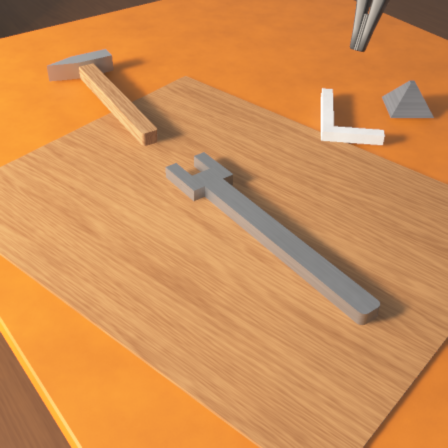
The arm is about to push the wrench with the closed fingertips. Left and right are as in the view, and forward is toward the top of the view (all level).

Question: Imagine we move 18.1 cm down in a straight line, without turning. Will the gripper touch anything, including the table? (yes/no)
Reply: yes
